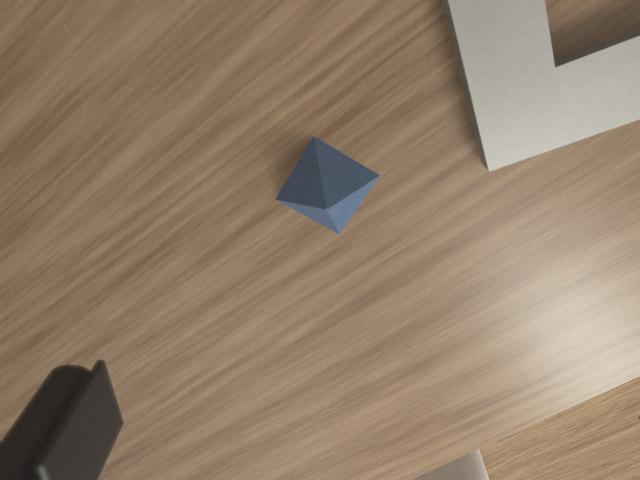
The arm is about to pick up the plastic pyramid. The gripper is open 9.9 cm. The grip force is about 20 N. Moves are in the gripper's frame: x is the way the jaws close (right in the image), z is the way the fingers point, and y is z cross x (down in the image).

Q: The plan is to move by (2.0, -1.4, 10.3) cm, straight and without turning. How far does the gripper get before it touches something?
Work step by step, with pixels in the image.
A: Path of the gripper's tip: (380, 389) to (406, 148)
Height above the table: 12.1 cm to 1.8 cm
Nothing is in the way.
Answer: All the way
